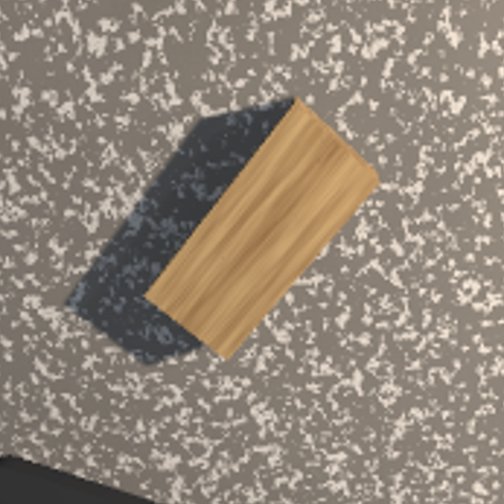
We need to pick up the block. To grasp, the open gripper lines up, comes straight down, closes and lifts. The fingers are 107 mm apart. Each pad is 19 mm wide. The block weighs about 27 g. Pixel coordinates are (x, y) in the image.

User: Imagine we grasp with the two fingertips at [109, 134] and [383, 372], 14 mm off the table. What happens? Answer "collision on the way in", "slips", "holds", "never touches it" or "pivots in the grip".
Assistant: holds
